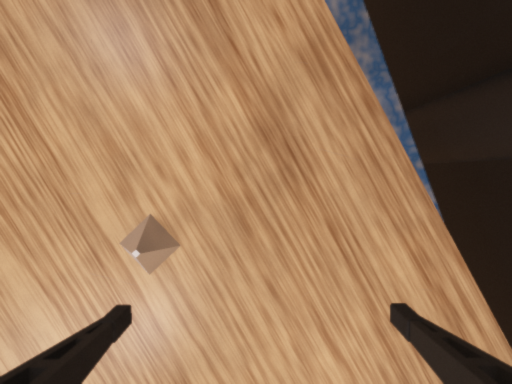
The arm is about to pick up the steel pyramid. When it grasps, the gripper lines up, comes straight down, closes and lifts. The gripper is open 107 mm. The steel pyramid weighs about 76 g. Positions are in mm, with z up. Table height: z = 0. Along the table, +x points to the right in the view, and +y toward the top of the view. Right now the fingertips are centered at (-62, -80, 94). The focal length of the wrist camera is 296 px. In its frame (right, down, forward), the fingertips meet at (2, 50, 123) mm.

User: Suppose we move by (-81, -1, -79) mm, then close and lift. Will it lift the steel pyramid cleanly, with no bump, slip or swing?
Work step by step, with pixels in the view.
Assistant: Open fingertips: (63, 260) and (218, 259)
Their height above the table: 15 mm
Way in: clear.
The fingers overlap it by 7 mm from their tips.
They meet a corner or a slope.
That's too steep for friction to hold.
Answer: No

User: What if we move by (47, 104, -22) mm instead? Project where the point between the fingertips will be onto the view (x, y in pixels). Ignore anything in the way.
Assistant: (362, 75)

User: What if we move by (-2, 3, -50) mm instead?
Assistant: (257, 268)

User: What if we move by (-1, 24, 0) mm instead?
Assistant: (257, 255)

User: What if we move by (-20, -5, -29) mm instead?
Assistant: (221, 295)

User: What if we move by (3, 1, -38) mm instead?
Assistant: (265, 278)

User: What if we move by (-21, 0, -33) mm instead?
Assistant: (219, 283)
